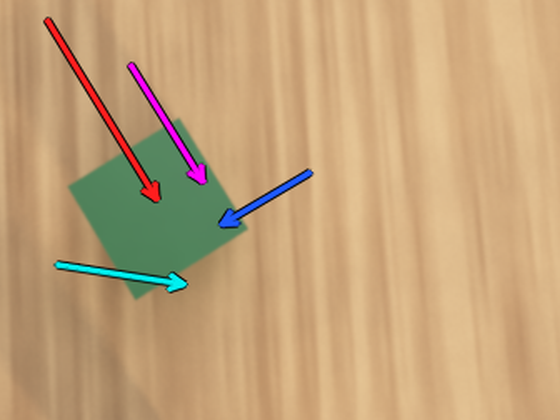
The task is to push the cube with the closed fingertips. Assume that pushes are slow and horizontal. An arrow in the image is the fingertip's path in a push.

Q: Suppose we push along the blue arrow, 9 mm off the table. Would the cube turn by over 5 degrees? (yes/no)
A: yes
